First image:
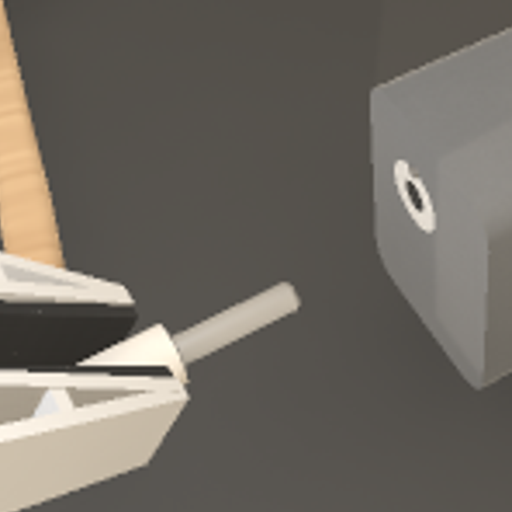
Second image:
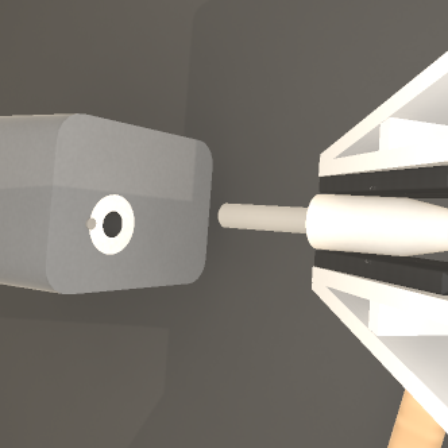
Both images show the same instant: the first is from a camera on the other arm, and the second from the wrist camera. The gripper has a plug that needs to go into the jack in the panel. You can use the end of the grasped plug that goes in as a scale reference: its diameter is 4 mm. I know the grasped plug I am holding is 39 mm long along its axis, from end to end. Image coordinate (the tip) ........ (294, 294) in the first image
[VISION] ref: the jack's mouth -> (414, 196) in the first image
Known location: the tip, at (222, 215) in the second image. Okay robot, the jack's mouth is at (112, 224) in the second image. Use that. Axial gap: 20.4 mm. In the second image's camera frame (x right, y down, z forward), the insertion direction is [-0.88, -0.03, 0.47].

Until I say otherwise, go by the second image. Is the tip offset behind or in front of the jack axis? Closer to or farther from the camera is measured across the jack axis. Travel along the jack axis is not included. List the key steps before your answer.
The second image: tip at (222, 215), jack at (112, 224)
The first image: tip at (294, 294), jack at (414, 196)
Let g be the gap along the axis, d the offset away from the second image's camera, and s the offset downward in the second image
s ≈ -3.0 mm
In the second image it looks 17.3 mm out along the axis: 0.7 g + 0.71 d + 0.01 s = 17.3
In the first image it looks 19.9 mm out along the axis: 0.95 g + 0.26 d + 0.18 s = 19.9
Solving: g = 20.3 mm, d = 4.4 mm
Final answer: behind
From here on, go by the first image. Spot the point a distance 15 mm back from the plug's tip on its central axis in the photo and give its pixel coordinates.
(193, 343)
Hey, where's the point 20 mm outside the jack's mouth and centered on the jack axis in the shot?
(283, 258)
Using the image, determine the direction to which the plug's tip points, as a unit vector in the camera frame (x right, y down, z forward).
[0.83, -0.41, 0.38]
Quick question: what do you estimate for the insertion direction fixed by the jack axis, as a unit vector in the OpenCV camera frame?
[0.83, -0.41, 0.39]
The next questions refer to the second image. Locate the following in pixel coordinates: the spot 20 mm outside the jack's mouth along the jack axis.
(203, 231)
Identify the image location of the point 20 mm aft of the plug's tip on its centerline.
(330, 222)
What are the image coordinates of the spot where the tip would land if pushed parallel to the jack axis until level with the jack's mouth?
(131, 209)
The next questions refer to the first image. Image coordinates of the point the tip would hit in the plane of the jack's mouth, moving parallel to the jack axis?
(425, 230)
